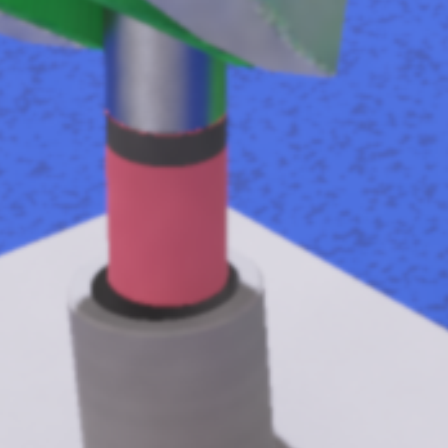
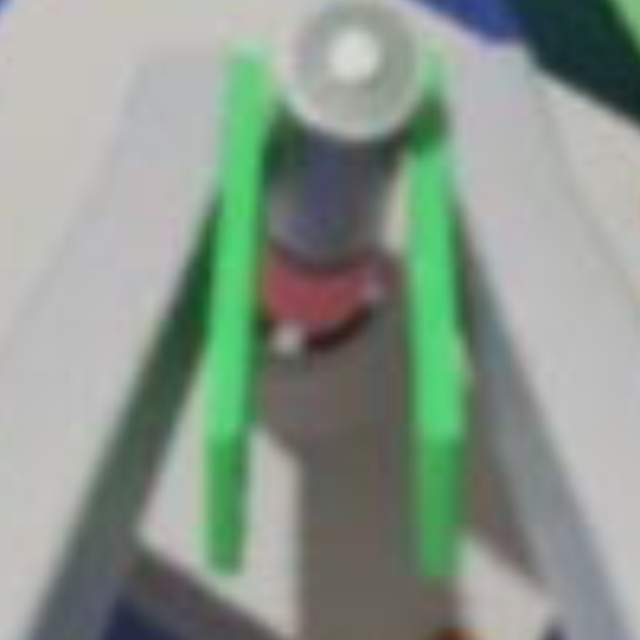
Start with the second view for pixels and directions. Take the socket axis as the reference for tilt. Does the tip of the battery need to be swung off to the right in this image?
Yes.
